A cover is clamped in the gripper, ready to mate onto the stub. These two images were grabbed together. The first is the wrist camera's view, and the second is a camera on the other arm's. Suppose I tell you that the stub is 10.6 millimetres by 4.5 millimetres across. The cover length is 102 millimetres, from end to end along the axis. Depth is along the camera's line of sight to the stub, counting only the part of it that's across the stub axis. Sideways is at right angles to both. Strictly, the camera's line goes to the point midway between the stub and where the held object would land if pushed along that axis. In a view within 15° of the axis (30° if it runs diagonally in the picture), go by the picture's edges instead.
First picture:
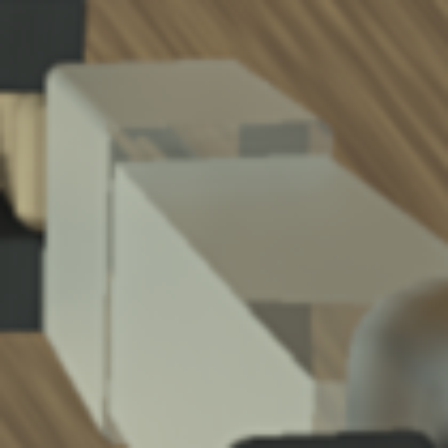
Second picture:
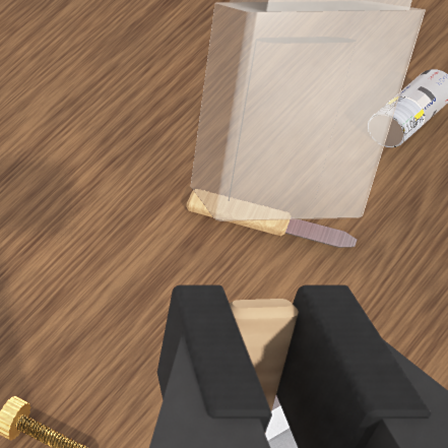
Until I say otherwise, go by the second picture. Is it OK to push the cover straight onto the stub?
Not yet. Move the cover 2 mm to the right and 4 mm toward the viewer. Then push it straight on.
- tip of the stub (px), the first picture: (48, 163)
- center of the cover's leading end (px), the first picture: (140, 202)
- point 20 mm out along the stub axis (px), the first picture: (94, 222)
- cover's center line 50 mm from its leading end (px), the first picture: (331, 416)
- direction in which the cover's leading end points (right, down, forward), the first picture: [-0.02, -0.33, 0.94]
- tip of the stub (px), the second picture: (261, 303)
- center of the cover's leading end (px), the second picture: (270, 201)
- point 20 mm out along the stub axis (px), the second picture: (292, 165)
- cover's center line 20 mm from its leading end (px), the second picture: (305, 41)
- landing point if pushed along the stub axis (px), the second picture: (252, 288)
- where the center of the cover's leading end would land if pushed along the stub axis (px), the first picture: (106, 163)
